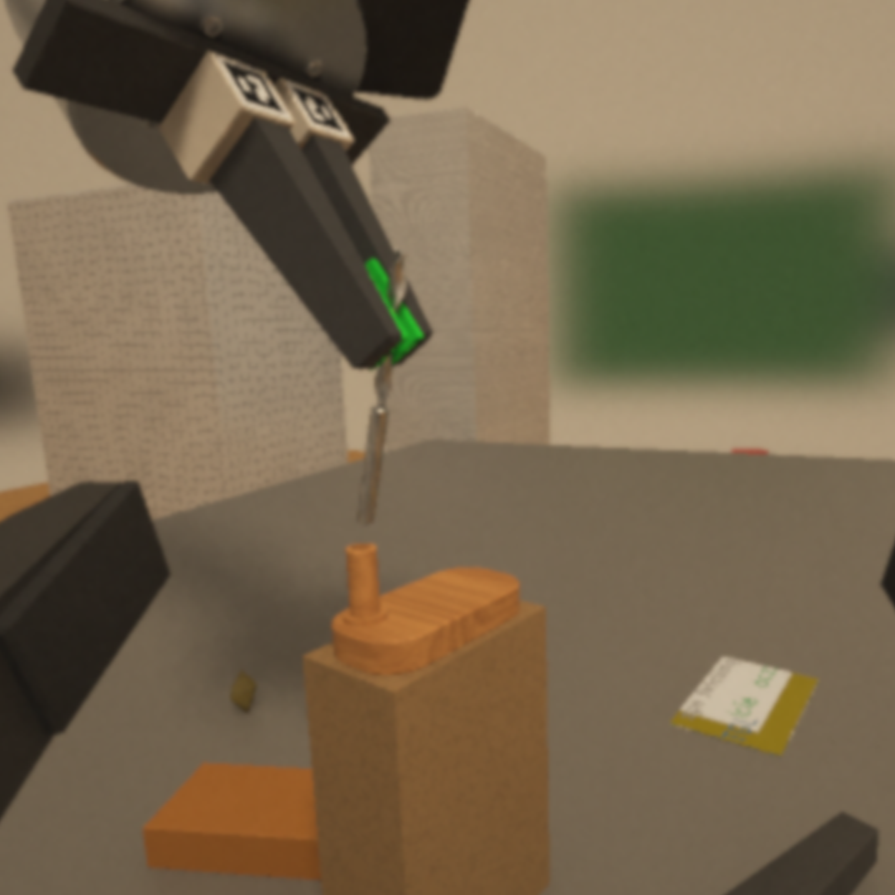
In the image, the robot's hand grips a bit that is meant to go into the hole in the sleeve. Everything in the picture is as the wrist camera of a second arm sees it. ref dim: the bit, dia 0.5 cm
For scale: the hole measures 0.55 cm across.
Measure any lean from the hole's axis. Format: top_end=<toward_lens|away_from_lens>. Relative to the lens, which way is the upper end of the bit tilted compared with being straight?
top_end=toward_lens
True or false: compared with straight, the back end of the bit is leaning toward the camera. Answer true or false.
true
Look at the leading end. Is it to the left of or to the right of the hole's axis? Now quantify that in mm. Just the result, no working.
2 mm right
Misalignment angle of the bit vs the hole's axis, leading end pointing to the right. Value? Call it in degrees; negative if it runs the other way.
-10
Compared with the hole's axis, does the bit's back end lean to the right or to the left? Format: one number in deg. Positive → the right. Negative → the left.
10
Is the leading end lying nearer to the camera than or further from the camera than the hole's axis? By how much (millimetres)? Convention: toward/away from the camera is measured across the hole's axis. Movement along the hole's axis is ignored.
Can't tell exactly from this view: somewhere between 5 mm nearer and 6 mm further. I'd look again from closer, or from another side.
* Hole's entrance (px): [361, 547]
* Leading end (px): [365, 521]
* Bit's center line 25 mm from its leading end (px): [376, 436]
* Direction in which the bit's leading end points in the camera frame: [-0.19, 0.94, 0.30]
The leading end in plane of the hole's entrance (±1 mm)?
No
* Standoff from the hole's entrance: 8 mm
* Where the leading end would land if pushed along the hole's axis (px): [366, 547]
